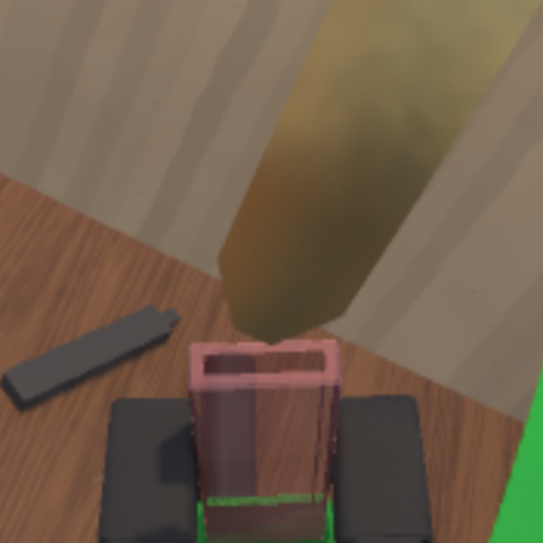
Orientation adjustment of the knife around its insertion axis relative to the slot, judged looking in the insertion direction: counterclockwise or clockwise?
counterclockwise
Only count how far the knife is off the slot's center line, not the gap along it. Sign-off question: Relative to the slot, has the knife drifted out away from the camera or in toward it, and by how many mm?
In toward the camera, 4.9 mm
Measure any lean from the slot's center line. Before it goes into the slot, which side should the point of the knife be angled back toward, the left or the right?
It should be angled back toward the right.
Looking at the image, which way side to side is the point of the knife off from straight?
Left
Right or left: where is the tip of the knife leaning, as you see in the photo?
left
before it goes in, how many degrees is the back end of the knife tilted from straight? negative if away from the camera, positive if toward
+2°
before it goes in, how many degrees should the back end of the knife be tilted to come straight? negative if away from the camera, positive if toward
-2°
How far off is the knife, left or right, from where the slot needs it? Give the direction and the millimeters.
0.9 mm left
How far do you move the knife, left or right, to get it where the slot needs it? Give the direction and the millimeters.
0.9 mm right
